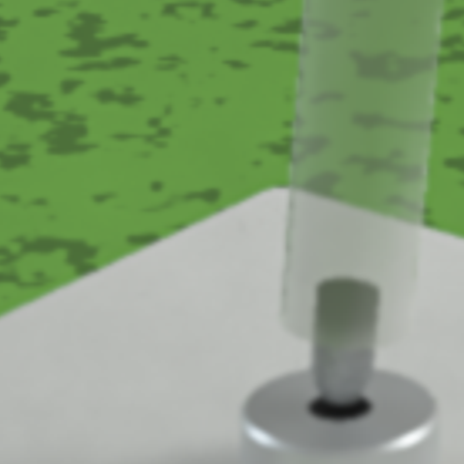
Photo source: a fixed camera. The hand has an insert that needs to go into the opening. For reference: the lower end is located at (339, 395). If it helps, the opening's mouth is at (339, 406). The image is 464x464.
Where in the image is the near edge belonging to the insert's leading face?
(339, 402)
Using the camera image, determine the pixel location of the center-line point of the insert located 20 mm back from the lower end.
(360, 156)
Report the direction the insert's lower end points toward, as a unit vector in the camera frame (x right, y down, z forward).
[-0.09, 0.90, 0.42]
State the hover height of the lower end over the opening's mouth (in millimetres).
1.0
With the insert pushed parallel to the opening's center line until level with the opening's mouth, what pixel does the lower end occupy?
(339, 406)
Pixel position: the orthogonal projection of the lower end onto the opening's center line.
(339, 395)
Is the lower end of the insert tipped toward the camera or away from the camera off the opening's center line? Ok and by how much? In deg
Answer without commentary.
3 degrees toward
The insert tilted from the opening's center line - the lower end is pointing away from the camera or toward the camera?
Toward
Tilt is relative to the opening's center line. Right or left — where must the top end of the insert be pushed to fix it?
It must be pushed to the left.
